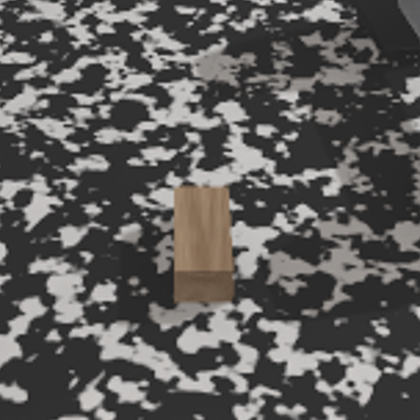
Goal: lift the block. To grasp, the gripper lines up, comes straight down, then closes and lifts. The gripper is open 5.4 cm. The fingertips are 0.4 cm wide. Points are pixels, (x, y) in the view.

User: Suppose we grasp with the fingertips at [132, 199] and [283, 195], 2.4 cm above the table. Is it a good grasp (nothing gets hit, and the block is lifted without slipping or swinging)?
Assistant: No
